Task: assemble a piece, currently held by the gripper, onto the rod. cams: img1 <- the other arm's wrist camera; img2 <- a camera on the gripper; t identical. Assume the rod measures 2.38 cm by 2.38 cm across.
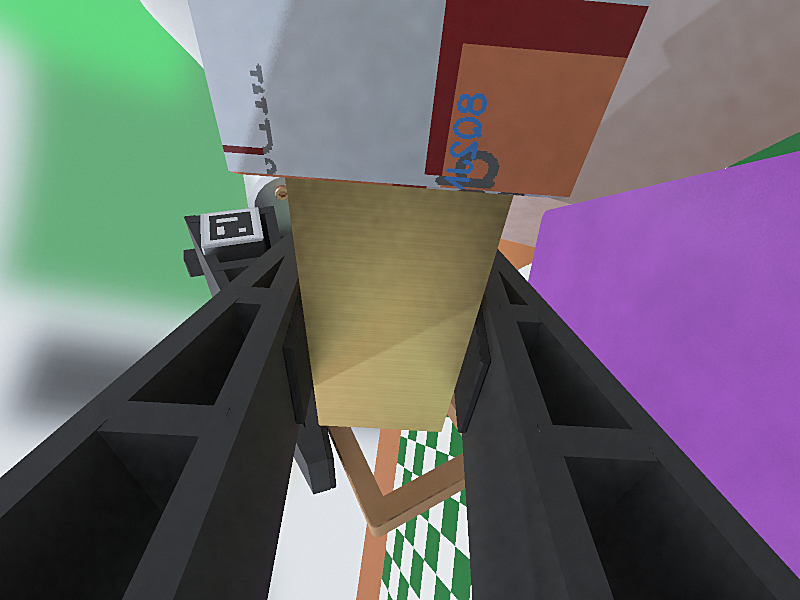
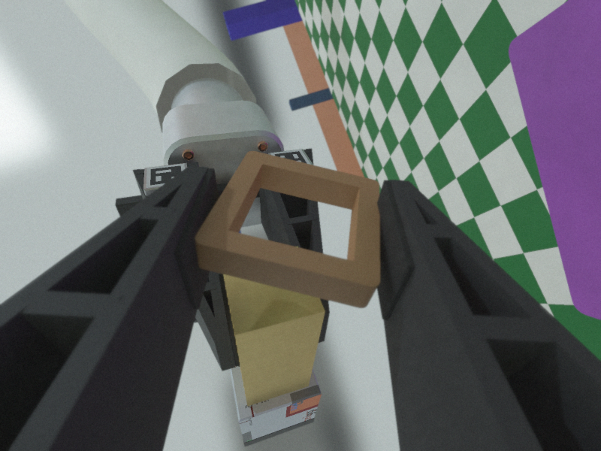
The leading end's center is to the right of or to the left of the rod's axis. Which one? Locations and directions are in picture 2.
Right

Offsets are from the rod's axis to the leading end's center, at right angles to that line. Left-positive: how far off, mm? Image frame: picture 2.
-6.4 mm

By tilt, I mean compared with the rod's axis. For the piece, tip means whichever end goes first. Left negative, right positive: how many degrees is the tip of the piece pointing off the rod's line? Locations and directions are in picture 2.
-5.6°

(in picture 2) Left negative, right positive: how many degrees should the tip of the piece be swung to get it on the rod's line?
5.6°

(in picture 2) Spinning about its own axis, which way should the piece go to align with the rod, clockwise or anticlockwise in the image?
It should go anticlockwise.

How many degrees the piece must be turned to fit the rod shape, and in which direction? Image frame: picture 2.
28.7° counterclockwise

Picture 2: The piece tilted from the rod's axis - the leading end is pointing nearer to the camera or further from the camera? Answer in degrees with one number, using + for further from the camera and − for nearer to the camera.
-1.2

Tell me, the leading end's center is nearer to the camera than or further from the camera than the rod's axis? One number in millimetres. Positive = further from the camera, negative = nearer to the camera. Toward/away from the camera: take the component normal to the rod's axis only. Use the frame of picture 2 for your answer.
2.0

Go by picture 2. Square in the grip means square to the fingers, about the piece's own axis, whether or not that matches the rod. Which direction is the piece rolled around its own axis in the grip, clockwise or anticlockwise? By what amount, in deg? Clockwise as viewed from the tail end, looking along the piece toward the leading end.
8.9° clockwise
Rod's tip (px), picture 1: (383, 376)
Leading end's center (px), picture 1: (406, 424)
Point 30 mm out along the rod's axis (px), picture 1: (378, 440)
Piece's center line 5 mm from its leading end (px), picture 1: (407, 433)
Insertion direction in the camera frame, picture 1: [0.07, -0.69, -0.72]
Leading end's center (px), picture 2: (297, 230)
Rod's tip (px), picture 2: (270, 285)
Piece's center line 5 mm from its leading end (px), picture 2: (300, 214)
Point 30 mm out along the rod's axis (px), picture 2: (269, 204)
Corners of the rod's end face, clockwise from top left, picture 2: (221, 261), (297, 246), (325, 311), (235, 335)
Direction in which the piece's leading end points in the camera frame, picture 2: [-0.16, 0.72, 0.68]
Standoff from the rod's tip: 20.4 mm
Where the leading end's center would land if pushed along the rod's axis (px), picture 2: (293, 280)
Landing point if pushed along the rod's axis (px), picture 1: (414, 378)
